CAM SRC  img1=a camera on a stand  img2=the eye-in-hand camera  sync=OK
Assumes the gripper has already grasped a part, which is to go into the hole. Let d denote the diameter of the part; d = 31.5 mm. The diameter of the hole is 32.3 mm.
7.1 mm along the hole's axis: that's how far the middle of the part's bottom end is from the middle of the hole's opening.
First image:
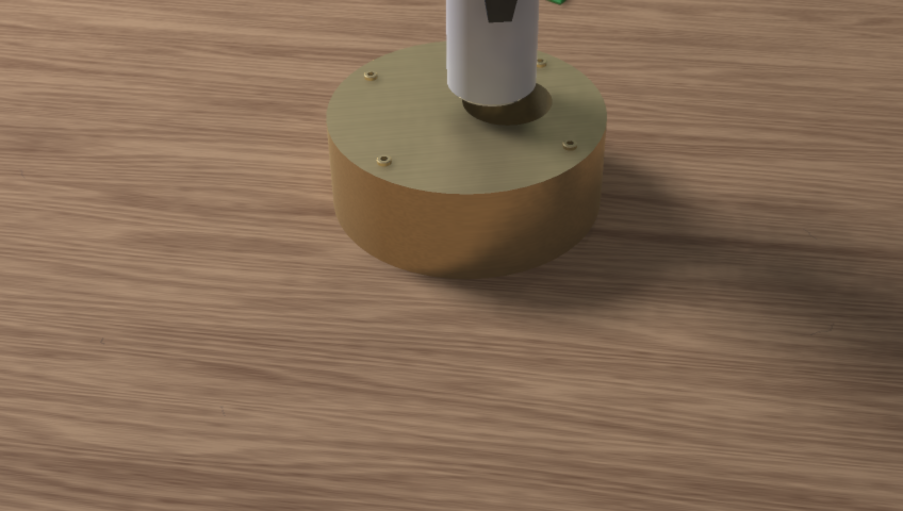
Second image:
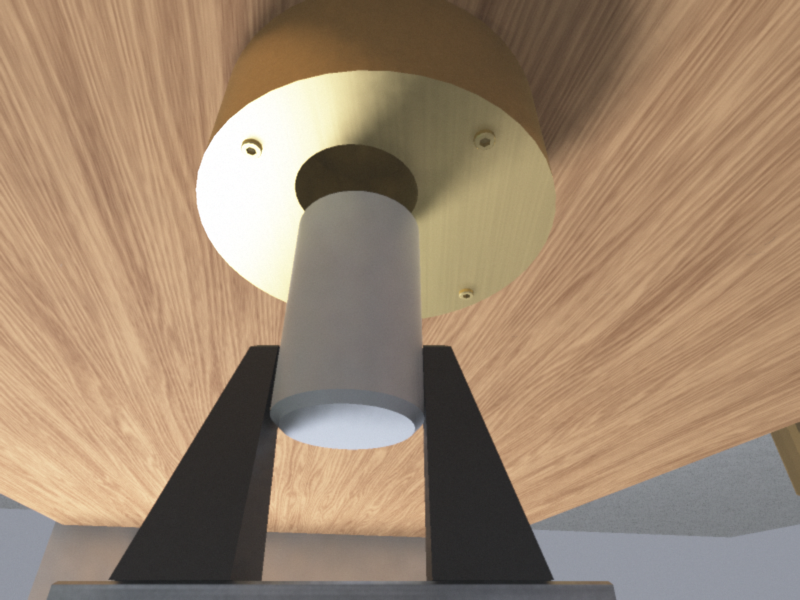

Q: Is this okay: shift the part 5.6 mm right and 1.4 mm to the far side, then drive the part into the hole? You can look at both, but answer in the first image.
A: Yes. It's already straight, so go ahead.
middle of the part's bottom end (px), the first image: [491, 85]
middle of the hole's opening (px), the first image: [507, 100]
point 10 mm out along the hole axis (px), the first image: [507, 76]
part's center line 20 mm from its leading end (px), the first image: [492, 35]
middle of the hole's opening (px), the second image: [356, 194]
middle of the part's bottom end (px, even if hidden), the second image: [359, 229]
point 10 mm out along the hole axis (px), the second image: [354, 222]
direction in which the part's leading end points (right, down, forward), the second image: [0.00, -0.83, 0.55]
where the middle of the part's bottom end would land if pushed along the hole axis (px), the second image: [360, 209]
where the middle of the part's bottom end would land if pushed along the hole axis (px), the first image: [491, 102]
